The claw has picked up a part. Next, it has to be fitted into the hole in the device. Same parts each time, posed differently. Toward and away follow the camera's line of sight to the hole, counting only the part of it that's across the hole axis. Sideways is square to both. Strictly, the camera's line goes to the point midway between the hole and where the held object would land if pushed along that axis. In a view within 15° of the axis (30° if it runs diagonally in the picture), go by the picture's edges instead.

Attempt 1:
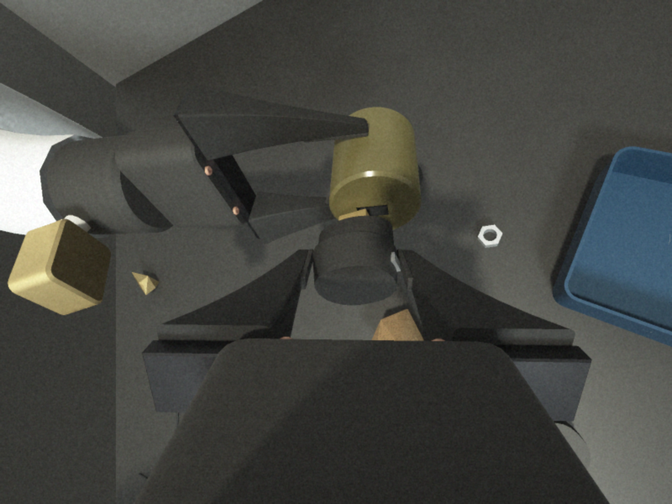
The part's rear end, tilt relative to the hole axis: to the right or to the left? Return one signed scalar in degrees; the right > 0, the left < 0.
2
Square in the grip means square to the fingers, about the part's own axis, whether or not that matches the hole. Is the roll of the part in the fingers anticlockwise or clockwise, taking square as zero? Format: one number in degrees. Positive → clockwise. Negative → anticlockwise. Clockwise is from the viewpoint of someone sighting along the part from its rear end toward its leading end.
-23
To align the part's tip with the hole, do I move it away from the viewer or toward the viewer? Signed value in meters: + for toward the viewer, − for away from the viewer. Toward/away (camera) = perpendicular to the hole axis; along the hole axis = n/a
0.002
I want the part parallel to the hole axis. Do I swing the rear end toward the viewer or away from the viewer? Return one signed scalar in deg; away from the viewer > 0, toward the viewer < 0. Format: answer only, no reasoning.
2
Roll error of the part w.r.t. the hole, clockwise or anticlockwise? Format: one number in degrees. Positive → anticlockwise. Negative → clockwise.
13
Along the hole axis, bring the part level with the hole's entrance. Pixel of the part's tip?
(354, 213)

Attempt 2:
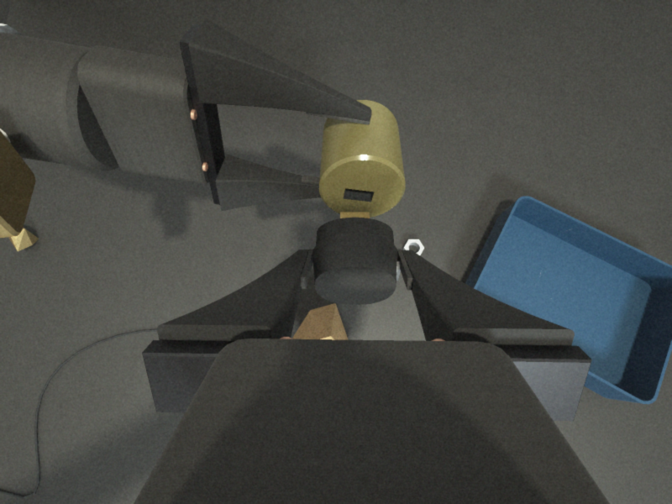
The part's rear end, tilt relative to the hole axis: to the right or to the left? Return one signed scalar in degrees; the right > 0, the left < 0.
0
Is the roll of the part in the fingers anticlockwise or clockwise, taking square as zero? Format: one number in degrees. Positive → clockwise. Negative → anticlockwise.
0
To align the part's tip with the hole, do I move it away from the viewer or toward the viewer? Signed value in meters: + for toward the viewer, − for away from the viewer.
0.000
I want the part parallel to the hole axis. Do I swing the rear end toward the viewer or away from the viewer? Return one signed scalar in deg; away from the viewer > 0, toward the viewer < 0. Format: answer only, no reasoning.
0
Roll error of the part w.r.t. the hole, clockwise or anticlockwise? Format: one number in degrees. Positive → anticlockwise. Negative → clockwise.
9
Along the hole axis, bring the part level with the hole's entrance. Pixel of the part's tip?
(354, 194)

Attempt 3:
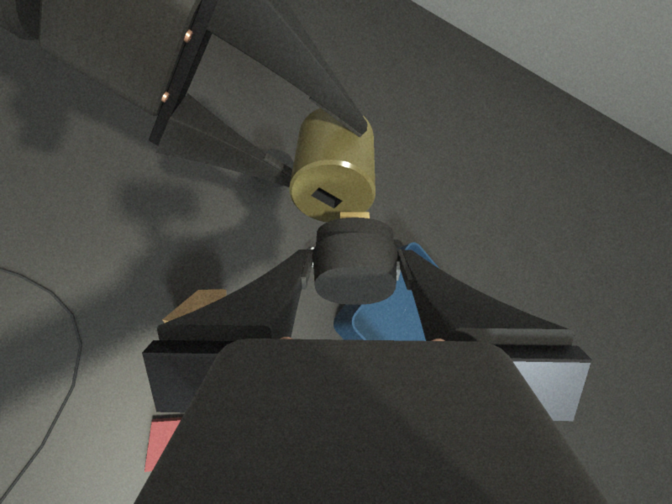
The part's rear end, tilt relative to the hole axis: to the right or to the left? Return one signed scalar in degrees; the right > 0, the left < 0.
1
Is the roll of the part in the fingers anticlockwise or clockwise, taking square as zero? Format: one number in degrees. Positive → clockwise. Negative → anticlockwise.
0
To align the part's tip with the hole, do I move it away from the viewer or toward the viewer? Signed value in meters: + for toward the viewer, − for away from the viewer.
-0.001
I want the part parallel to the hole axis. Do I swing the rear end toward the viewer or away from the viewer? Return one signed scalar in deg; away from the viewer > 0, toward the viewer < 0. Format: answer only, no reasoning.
-1
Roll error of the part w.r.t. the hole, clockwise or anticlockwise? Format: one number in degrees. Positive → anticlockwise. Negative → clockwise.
39
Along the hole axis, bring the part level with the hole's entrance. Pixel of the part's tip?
(354, 198)

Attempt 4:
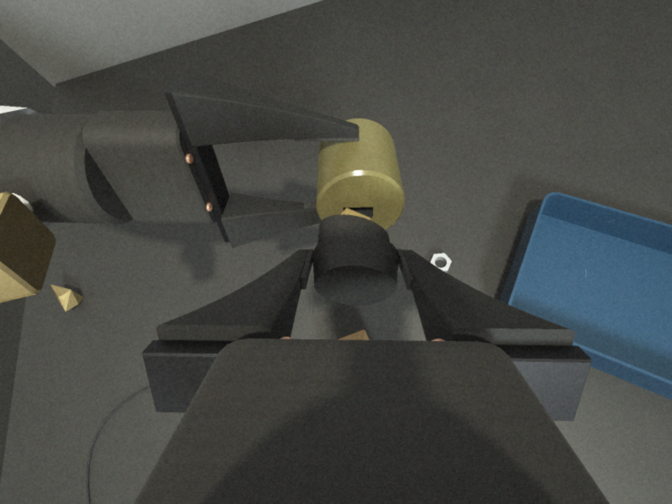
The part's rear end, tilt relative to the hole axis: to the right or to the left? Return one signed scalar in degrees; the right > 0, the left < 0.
-2
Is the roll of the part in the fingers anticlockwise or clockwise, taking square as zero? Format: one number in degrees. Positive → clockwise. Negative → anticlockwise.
32
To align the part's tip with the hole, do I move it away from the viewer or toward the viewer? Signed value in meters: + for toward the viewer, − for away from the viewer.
-0.002
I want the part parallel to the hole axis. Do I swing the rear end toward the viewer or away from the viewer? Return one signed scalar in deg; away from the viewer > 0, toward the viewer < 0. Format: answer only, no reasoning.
-5
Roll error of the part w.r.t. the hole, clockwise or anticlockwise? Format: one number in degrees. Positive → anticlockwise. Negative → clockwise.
-32
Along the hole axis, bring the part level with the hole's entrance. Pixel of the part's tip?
(354, 210)

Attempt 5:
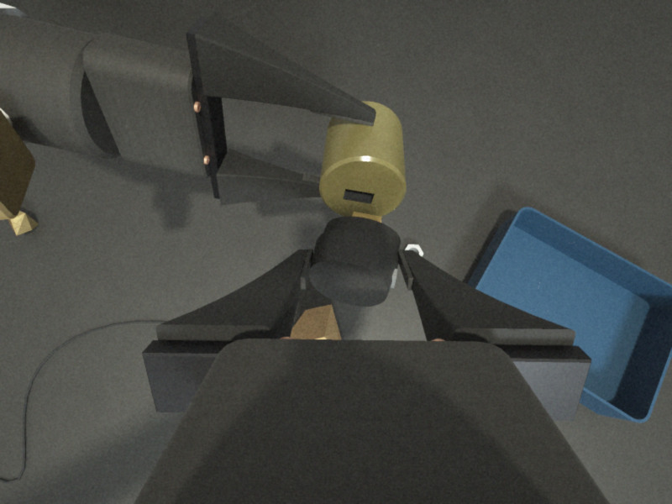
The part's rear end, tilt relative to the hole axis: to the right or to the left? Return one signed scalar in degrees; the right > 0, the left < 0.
-11
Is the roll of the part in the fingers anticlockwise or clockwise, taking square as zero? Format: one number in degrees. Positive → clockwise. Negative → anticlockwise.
0
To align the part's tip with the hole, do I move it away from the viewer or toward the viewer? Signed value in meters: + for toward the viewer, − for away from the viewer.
0.001
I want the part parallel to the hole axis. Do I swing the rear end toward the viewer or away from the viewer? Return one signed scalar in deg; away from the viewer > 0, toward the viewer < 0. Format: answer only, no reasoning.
2
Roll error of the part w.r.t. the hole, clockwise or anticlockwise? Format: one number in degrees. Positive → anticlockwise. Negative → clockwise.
11
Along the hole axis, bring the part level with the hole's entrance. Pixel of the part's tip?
(367, 198)

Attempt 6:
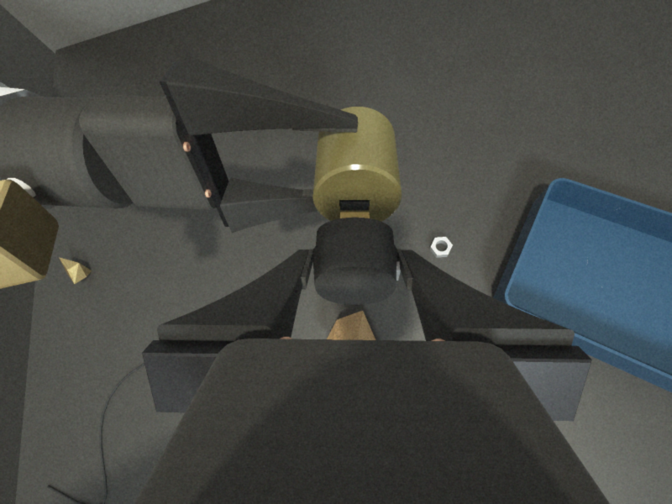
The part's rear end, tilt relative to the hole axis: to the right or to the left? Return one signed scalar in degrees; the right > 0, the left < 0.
0
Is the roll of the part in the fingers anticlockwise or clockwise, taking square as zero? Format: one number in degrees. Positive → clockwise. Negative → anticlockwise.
0
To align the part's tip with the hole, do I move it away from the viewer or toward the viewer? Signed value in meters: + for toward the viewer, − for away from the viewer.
0.000
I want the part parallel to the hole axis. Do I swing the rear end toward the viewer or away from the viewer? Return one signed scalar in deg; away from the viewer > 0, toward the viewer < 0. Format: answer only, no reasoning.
0
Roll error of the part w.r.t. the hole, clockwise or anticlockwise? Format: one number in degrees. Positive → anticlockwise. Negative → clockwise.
0
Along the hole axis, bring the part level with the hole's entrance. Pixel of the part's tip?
(354, 205)

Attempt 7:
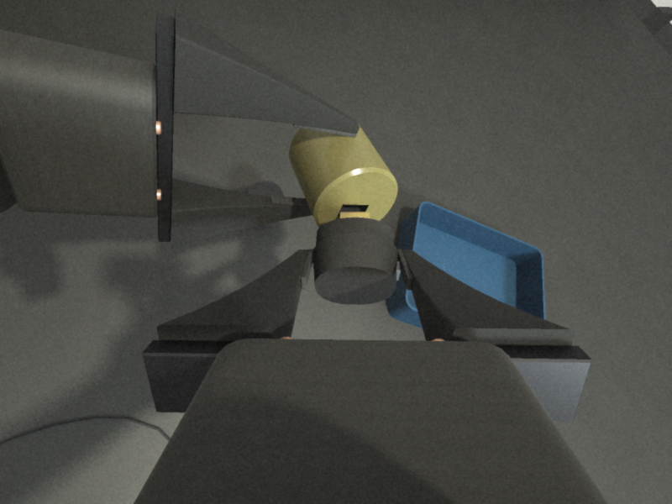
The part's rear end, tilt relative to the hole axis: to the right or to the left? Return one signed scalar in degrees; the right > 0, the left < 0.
-20
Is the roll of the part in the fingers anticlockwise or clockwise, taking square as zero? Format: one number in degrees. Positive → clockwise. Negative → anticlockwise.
0
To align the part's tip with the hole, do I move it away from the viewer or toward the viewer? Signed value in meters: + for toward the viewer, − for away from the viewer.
0.001
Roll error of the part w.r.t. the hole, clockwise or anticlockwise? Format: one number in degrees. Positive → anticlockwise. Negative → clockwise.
23
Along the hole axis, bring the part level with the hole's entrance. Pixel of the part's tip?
(352, 212)

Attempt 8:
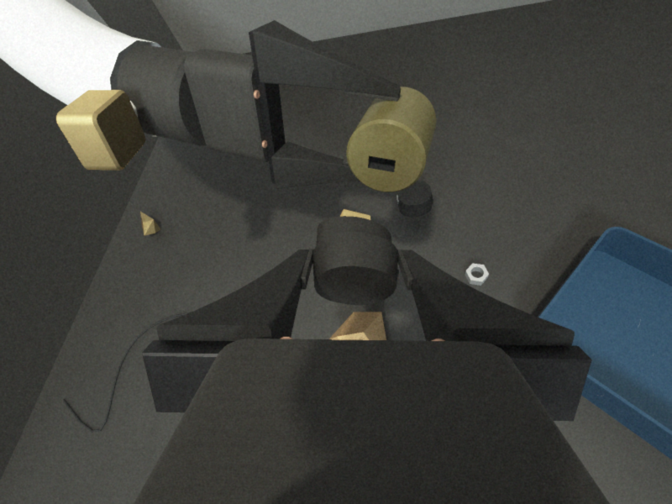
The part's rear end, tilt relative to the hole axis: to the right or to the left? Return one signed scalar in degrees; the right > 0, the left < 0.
19
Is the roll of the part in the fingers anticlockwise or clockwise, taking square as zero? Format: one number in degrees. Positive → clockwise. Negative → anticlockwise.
19
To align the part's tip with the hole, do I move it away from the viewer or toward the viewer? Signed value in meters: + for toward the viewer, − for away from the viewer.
0.007
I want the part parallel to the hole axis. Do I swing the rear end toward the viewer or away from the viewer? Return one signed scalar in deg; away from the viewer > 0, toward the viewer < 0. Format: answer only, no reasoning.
-4
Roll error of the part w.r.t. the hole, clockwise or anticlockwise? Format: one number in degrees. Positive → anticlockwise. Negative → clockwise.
-19
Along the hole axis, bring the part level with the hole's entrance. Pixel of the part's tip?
(374, 172)
